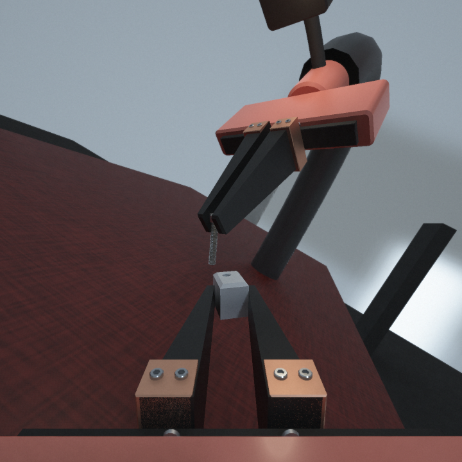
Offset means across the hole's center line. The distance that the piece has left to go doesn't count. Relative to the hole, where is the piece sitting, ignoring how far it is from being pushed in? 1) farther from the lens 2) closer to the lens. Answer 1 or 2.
1
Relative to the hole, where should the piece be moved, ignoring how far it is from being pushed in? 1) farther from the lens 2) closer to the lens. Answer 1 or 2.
2
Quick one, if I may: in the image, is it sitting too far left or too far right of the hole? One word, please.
left
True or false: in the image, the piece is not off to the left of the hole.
False
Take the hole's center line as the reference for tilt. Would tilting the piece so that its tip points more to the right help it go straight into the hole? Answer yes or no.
yes
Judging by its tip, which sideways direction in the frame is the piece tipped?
Left
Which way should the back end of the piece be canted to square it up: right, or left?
It should be canted left.
